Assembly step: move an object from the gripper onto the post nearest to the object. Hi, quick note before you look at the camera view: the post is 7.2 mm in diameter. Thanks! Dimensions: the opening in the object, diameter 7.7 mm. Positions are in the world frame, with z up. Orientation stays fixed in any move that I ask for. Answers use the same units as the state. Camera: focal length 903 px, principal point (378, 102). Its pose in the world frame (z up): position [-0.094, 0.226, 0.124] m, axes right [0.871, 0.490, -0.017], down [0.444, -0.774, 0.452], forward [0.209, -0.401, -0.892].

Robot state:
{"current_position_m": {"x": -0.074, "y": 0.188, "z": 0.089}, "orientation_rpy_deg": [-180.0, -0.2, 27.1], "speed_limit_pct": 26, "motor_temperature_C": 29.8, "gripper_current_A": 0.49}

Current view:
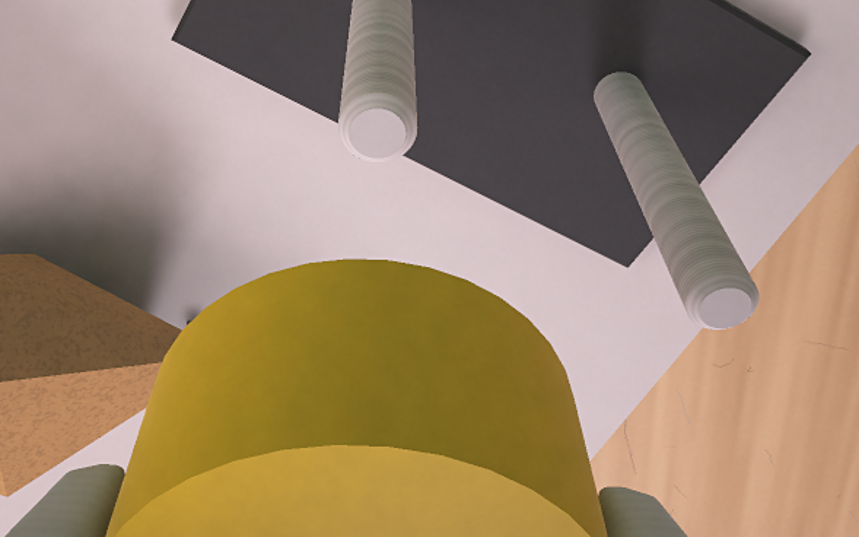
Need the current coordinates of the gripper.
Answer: {"x": -0.074, "y": 0.188, "z": 0.089}
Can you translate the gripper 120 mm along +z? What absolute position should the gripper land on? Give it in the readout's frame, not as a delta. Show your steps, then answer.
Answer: Now at {"x": -0.074, "y": 0.188, "z": 0.089}
Move by {"x": 0.000, "y": 0.000, "z": 0.120}
x: -0.074 + 0.000 = -0.074
y: 0.188 + 0.000 = 0.188
z: 0.089 + 0.120 = 0.209
So: {"x": -0.074, "y": 0.188, "z": 0.209}
